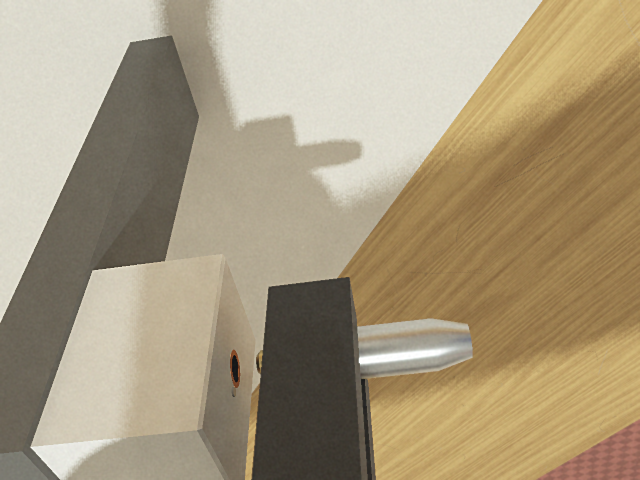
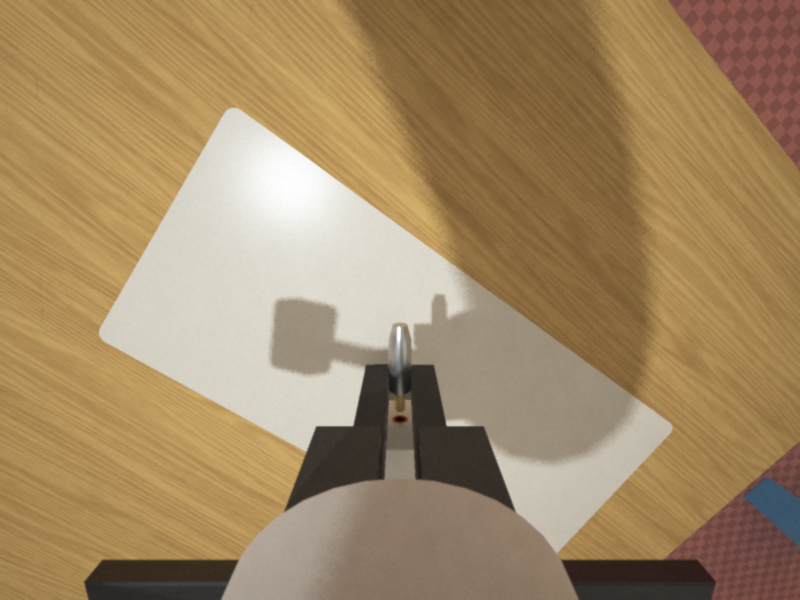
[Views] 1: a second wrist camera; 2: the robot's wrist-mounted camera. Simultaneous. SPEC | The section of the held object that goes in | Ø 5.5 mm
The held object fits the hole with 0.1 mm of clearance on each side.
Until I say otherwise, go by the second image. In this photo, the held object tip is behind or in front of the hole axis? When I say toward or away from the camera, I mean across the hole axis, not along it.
Behind
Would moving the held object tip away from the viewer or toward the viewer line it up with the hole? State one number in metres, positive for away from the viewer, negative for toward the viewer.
-0.001
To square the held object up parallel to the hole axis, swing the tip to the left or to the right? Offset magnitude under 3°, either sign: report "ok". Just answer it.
ok
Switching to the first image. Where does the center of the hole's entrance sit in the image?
(235, 368)
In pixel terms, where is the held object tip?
(258, 363)
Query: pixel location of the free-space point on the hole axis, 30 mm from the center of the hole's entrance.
(378, 353)
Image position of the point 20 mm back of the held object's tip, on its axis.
(353, 353)
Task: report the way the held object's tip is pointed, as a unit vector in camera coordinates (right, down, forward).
[-0.99, 0.13, 0.10]
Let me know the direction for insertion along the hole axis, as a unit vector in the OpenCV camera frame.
[-0.99, 0.13, 0.10]
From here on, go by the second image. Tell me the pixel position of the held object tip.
(399, 409)
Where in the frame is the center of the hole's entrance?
(400, 419)
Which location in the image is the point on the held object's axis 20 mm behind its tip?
(399, 372)
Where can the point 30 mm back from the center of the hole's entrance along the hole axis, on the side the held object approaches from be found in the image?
(400, 362)
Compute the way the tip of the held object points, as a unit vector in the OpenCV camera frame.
[0.00, 0.97, 0.25]
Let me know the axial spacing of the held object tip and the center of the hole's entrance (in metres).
0.005 m
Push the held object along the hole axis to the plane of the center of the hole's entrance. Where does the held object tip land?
(399, 418)
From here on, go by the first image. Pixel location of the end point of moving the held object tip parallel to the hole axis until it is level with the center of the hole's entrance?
(235, 366)
